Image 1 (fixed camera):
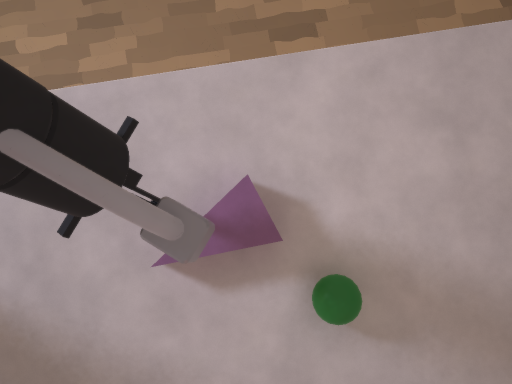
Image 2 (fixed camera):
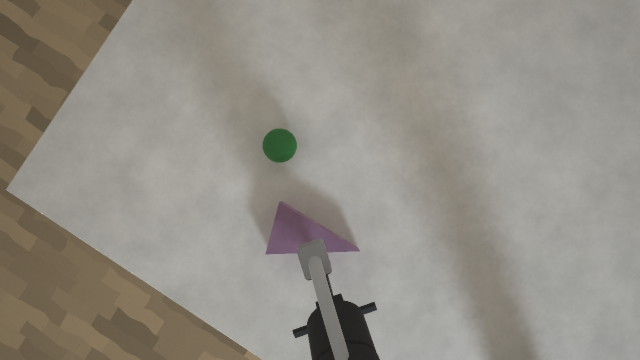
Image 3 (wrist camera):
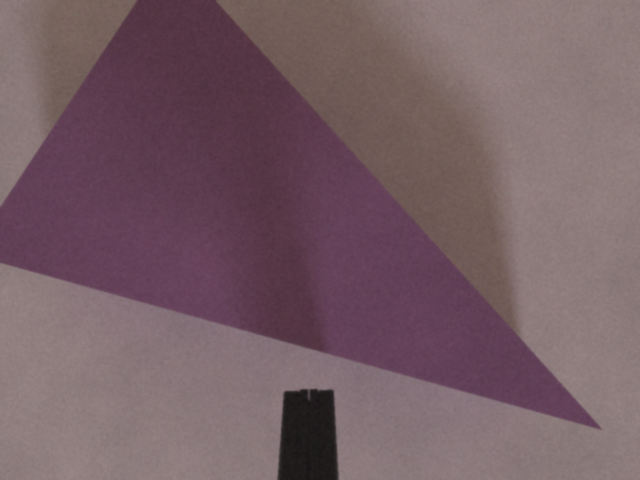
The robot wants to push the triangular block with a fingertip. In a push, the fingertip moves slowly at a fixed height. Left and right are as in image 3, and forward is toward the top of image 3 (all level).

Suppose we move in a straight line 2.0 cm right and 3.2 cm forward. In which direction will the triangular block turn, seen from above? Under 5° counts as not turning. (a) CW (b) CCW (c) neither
b

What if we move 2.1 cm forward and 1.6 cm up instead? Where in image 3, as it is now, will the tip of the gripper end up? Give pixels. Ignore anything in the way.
(309, 336)

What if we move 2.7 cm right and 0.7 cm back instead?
(443, 467)

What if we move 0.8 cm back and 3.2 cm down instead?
(313, 430)
